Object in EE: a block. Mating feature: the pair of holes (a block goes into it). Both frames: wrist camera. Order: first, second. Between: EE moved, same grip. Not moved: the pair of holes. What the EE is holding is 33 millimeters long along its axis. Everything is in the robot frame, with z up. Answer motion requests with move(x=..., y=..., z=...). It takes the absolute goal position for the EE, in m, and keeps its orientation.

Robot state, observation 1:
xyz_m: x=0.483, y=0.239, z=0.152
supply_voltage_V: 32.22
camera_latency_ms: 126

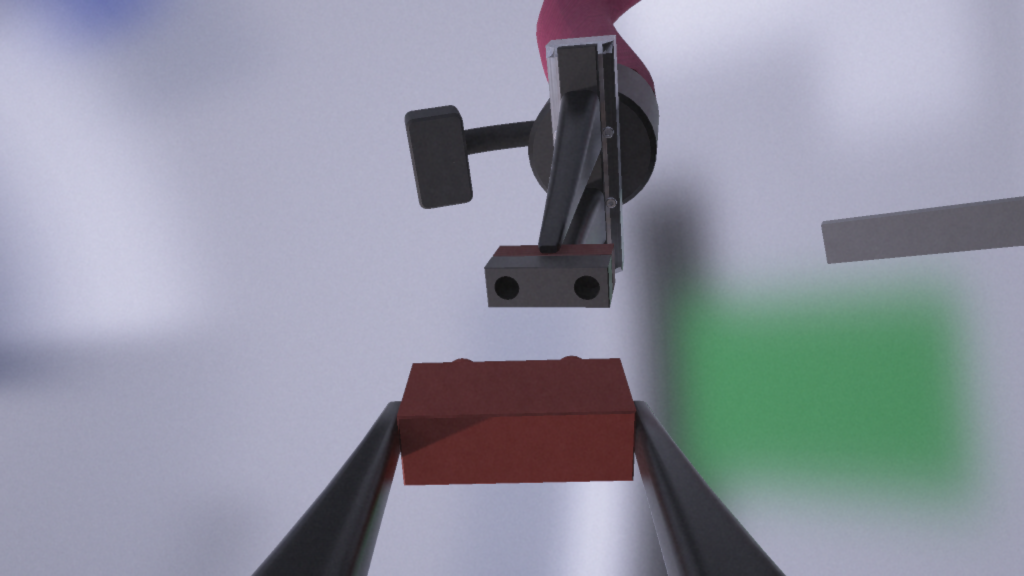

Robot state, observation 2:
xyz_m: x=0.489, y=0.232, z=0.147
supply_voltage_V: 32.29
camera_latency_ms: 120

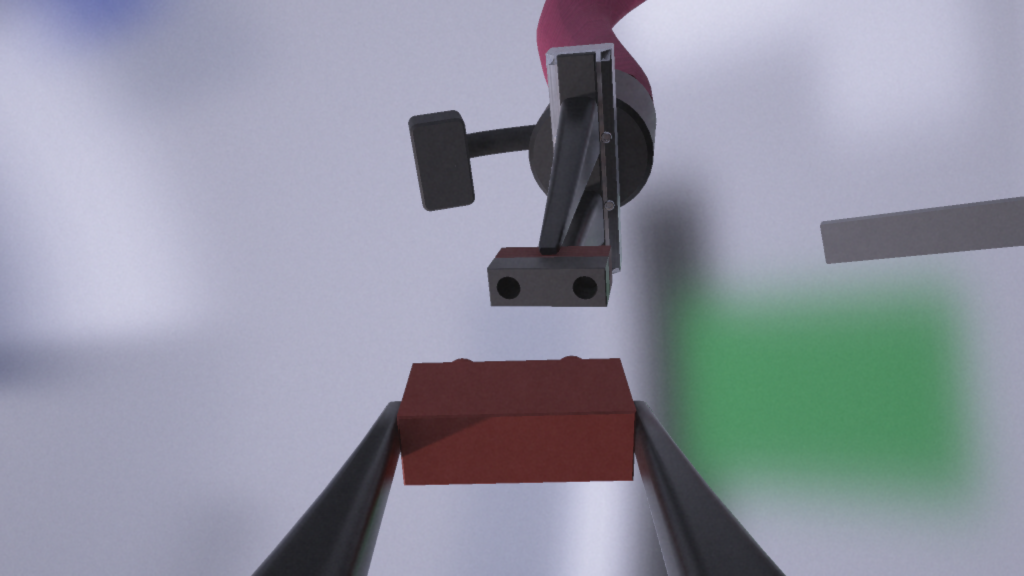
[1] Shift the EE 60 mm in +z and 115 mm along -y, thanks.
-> move(x=0.489, y=0.117, z=0.207)
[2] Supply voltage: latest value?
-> 32.29 V
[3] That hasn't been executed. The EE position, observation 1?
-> x=0.483, y=0.239, z=0.152
